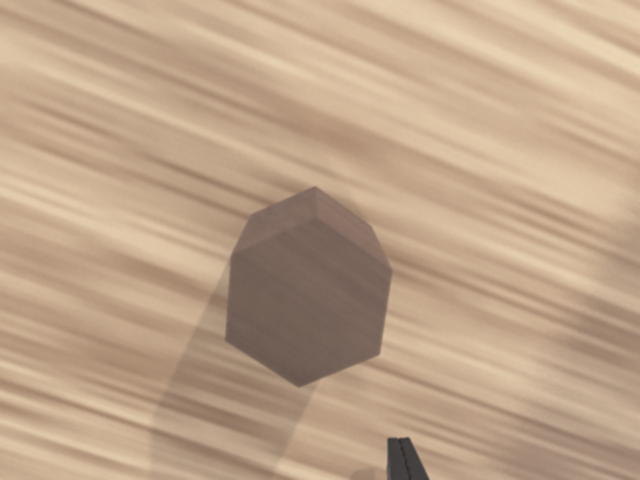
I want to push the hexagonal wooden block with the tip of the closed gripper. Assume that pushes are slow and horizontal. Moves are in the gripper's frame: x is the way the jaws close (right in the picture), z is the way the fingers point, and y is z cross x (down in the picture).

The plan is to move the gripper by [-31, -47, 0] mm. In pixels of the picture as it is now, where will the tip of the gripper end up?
[287, 308]

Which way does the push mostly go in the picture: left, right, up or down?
up

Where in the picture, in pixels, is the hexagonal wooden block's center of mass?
[307, 276]

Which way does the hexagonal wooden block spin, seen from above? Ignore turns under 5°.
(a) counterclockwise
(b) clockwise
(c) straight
b
